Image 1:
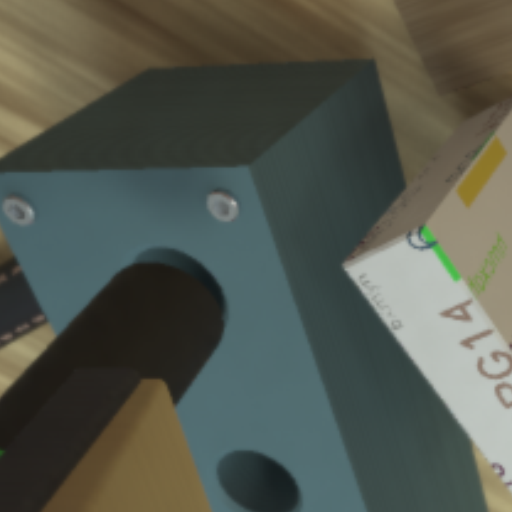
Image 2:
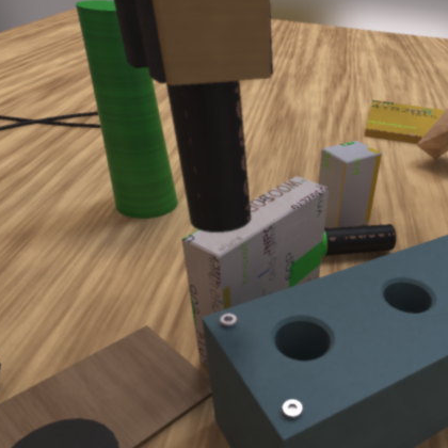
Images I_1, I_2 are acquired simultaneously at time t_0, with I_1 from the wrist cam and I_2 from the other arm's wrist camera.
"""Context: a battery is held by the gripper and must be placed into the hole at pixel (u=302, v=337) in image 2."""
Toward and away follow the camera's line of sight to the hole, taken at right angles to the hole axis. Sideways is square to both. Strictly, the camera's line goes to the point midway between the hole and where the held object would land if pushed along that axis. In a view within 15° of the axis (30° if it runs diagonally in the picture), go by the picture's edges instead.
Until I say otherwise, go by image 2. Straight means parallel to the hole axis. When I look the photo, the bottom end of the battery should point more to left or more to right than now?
left
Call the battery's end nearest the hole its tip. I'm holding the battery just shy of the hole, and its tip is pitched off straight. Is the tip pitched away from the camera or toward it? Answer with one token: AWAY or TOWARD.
TOWARD
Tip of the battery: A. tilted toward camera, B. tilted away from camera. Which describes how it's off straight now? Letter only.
A
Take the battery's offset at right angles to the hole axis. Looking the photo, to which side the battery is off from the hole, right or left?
Left
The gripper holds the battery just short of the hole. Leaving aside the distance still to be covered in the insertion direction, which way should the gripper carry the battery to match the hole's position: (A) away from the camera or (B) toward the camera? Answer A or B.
B
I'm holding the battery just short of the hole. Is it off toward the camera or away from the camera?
It's off away from the camera.
